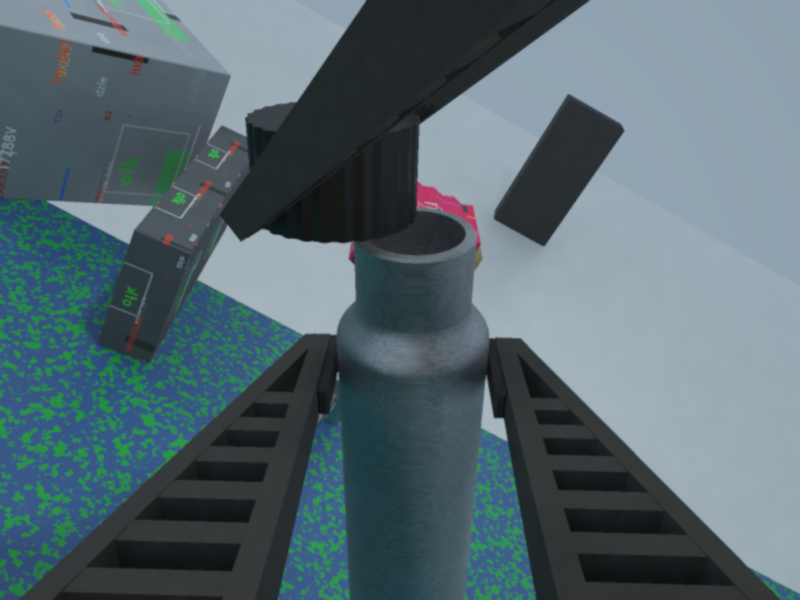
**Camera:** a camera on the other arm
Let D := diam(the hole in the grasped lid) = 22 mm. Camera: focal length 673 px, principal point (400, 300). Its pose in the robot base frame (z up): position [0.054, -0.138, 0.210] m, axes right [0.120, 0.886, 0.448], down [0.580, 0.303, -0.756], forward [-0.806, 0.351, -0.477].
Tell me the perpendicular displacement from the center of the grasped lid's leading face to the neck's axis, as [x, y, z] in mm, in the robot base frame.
[5.7, 11.2, 5.8]
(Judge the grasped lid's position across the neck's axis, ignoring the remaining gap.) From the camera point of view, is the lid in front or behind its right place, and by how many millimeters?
Behind, 4.6 mm
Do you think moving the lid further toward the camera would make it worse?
No
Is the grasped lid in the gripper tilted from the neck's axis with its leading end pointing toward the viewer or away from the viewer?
toward
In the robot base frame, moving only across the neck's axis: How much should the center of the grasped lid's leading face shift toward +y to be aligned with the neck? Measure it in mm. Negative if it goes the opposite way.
+11.2
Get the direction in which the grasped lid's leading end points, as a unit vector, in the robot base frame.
[0.15, 0.41, -0.90]
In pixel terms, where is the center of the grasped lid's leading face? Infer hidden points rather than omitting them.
(335, 212)
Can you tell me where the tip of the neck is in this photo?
(415, 231)
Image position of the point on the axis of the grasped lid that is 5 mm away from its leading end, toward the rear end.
(334, 183)
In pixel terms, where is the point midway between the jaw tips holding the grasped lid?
(307, 182)
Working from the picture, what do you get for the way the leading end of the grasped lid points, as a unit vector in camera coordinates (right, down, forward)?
[-0.02, 0.89, 0.45]
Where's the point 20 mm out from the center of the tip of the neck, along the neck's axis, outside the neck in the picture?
(418, 108)
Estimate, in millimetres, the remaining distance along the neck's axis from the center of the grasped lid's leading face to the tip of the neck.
1.3 mm
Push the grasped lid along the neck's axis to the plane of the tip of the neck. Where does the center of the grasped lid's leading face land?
(335, 220)
